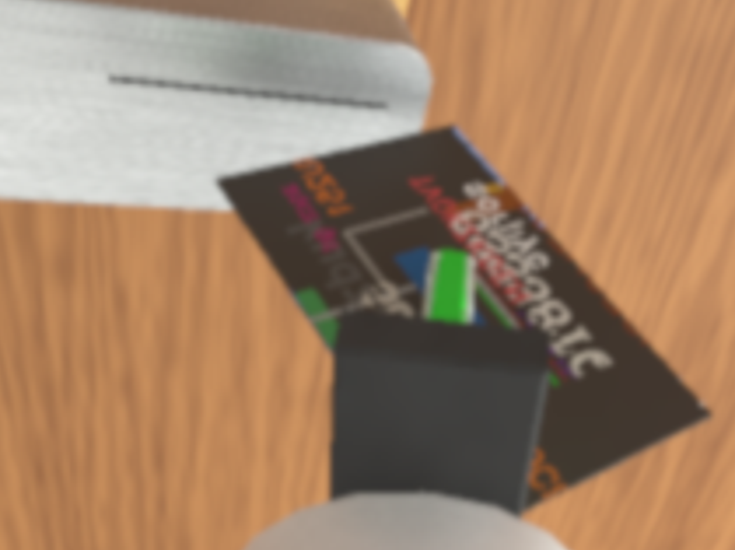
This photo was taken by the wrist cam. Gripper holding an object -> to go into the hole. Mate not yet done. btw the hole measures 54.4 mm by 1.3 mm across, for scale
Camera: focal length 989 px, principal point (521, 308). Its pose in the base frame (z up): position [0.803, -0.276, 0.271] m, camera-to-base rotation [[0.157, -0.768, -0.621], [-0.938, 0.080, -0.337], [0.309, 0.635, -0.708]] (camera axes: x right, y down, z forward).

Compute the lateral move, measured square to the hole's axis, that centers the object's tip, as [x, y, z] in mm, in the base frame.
[7.3, 15.7, 0.0]

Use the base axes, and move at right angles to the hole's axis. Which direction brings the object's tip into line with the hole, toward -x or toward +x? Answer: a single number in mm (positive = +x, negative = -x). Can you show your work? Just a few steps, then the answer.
Move to the right ≈ -13.2 mm, along [0.27, -0.96, 0.00]
Move further from the camera ≈ -11.2 mm, along [-0.96, -0.27, 0.00]
x: -13.2 × 0.27 + -11.2 × -0.96 = 7.2 mm
Answer: 7.2

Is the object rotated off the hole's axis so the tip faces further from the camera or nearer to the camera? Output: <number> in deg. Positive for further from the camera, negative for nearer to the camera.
-14

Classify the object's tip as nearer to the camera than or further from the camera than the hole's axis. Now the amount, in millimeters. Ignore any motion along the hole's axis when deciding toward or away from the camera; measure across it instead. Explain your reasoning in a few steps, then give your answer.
Tip at (342, 150), hole at (255, 93)
Gap along the axis ≈ 10.4 mm
Pushed straight in, it lands at (333, 124)
Its miss has a component of 48.9 px further from the camera
Scale that way ≈ 4.38 px/mm
Offset = 48.9 / 4.38 = 11.2 mm
Answer: 11.2 mm further

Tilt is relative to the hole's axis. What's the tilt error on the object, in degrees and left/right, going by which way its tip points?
16° left

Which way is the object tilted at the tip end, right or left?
Left

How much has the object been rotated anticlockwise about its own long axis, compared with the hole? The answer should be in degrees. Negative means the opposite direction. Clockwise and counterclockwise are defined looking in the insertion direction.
6

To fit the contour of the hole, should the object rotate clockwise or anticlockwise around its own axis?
Clockwise

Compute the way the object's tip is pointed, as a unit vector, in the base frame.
[0.15, 0.32, -0.94]

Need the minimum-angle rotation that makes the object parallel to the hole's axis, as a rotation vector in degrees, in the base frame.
[-19, 9, 0]

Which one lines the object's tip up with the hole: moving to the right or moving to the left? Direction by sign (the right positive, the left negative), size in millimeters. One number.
-13.2

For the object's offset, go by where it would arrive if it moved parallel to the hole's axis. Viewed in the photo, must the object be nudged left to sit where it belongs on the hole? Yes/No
Yes

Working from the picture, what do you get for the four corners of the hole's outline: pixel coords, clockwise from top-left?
(114, 76), (383, 103), (382, 109), (113, 82)

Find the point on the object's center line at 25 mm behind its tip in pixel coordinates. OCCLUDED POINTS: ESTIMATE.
(405, 230)

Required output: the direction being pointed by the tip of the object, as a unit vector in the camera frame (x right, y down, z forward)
[-0.57, -0.68, 0.46]

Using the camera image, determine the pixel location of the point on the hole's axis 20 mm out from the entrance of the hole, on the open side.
(268, 145)

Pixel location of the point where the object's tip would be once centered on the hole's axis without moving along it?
(262, 119)
